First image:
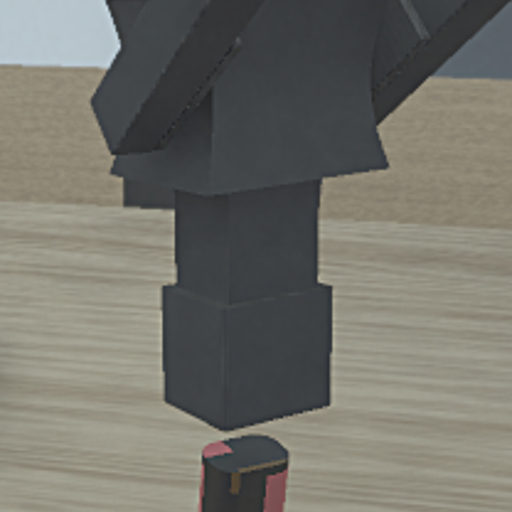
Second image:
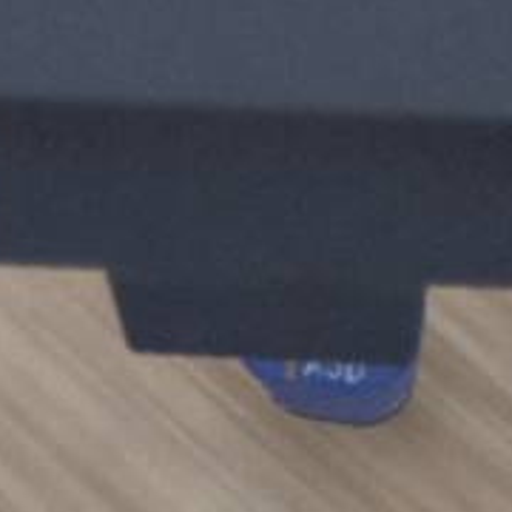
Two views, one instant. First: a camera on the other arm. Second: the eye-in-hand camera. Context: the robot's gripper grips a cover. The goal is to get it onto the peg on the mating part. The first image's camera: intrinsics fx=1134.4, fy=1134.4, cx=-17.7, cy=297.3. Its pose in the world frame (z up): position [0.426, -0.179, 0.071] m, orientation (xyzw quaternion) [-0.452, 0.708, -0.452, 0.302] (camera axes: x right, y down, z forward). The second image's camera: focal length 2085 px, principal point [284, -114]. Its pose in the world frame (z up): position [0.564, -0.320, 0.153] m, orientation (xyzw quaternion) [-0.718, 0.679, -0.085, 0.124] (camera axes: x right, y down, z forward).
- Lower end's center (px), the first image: [245, 403]
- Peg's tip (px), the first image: [245, 453]
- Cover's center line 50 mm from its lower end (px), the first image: [245, 157]
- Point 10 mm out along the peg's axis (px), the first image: [249, 411]
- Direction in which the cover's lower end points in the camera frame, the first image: [0.06, 0.97, 0.26]
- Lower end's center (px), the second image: [274, 246]
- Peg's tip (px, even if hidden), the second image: [307, 248]
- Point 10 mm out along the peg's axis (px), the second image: [304, 234]
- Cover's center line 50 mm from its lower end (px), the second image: [267, 46]
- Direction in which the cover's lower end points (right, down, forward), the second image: [0.01, 0.45, 0.90]
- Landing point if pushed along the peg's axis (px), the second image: [281, 264]
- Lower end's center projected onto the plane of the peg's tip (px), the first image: [240, 459]

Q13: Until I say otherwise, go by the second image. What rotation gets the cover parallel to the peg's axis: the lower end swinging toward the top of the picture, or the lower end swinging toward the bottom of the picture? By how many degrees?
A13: Up, 9°

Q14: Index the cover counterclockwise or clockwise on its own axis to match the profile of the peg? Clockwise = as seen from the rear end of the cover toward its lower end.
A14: Clockwise

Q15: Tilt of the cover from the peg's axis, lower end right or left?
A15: Left

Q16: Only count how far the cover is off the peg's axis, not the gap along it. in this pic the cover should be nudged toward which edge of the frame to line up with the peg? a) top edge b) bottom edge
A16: a

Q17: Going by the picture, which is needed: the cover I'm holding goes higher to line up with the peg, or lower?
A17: higher
